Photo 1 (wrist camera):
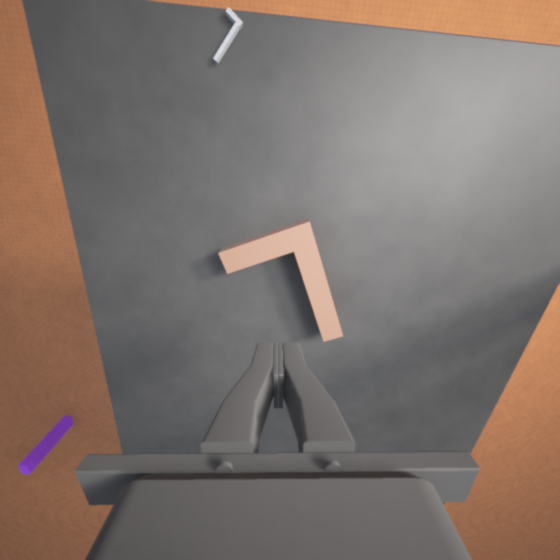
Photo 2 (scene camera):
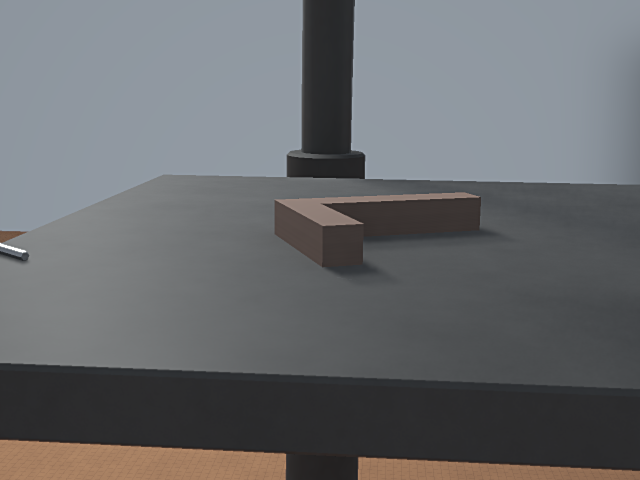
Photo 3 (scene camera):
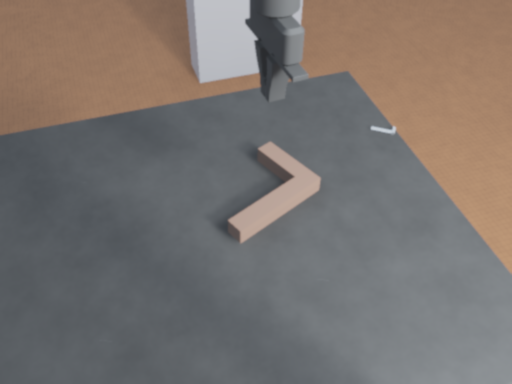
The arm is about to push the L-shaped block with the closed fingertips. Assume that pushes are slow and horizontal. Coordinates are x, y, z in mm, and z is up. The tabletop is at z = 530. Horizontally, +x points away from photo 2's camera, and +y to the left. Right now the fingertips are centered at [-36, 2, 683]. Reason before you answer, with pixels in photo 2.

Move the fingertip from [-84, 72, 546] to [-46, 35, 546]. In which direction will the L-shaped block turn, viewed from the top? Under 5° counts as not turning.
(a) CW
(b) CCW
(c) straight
Center of mass: [361, 220]
Path: [250, 233] to [315, 222]
The line of the push goes through the center of mass.
That leaves almost no lever to turn it.
Answer: c
